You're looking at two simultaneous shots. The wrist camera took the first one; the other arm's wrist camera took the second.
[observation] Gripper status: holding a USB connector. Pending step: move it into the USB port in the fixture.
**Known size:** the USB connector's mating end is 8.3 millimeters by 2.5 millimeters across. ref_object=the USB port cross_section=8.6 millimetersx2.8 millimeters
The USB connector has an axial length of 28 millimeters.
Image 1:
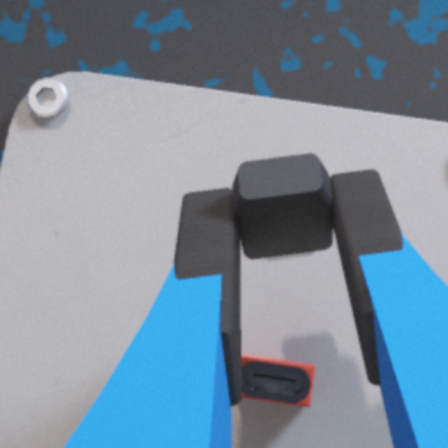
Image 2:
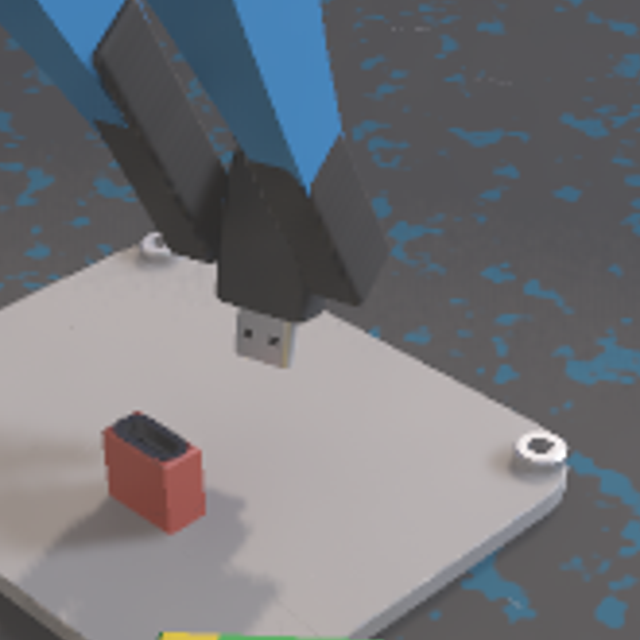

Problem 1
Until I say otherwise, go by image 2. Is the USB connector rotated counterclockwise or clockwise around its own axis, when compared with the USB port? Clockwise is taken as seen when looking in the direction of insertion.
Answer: Counterclockwise
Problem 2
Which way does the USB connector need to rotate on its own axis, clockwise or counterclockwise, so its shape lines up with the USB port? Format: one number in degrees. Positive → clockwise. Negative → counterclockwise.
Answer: 15.2
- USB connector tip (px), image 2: (263, 360)
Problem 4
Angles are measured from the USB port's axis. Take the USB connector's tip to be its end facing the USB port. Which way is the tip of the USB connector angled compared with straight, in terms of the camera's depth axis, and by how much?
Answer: Toward the camera, 13.2°
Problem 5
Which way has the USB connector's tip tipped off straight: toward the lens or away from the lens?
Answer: Toward the lens, by 13.2°.
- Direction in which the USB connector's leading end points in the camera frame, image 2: [-0.11, 0.94, 0.33]
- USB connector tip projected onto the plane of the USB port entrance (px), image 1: (289, 251)
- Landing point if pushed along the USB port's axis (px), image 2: (264, 369)
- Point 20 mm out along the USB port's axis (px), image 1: (270, 391)
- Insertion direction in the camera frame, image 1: [-0.03, 0.28, 0.96]
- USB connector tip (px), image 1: (288, 251)
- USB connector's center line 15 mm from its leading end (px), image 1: (284, 214)
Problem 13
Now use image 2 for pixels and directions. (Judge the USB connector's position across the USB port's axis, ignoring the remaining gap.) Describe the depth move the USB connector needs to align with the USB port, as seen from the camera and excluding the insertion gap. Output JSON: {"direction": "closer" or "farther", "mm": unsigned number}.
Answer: {"direction": "closer", "mm": 12}
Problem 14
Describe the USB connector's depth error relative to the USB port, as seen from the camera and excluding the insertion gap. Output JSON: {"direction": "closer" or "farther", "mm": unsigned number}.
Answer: {"direction": "farther", "mm": 12}
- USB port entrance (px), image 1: (273, 381)
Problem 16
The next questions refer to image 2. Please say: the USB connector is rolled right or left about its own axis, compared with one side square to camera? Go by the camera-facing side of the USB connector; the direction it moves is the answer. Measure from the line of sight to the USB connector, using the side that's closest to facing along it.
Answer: Left
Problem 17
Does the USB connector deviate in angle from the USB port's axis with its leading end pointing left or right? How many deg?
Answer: 9.4 deg left
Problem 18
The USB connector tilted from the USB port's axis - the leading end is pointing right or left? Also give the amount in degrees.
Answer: 9.4 deg left
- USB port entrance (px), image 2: (150, 437)
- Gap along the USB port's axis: 1 mm
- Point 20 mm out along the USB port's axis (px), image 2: (135, 294)
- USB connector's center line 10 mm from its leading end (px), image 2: (271, 283)
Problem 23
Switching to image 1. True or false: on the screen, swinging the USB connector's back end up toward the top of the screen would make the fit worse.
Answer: True
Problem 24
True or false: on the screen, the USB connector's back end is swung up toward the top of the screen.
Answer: True
